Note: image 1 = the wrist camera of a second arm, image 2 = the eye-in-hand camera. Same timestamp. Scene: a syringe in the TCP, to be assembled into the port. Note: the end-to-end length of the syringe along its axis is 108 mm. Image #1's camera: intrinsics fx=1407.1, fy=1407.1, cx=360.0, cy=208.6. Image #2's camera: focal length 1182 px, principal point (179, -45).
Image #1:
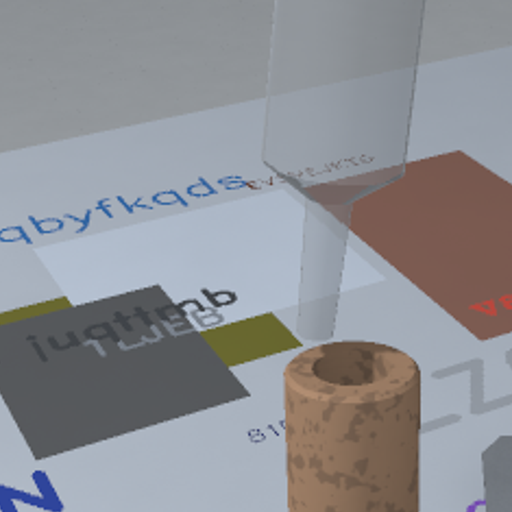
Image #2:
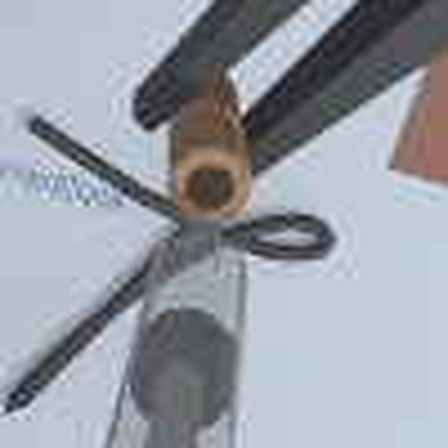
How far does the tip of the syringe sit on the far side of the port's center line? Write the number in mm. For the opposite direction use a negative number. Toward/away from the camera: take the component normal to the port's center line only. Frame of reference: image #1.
3.4
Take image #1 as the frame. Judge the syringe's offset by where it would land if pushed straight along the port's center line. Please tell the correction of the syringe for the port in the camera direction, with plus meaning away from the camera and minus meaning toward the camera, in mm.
-3.4 mm
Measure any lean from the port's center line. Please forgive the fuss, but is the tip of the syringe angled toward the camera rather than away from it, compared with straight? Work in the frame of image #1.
Yes
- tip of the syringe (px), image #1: (314, 333)
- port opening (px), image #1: (351, 367)
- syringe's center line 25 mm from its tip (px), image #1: (345, 51)
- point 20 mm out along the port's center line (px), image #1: (348, 142)
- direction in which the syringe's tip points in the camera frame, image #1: [-0.11, 0.95, 0.29]
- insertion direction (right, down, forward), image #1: [0.01, 0.94, 0.33]
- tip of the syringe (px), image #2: (208, 223)
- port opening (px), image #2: (210, 187)
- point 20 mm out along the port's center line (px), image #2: (216, 261)
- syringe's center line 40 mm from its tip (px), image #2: (181, 383)
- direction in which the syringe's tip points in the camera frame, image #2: [0.09, -0.19, 0.98]
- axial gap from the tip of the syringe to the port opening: 1.7 mm
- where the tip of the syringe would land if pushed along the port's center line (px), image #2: (208, 218)
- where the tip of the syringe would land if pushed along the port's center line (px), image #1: (315, 351)
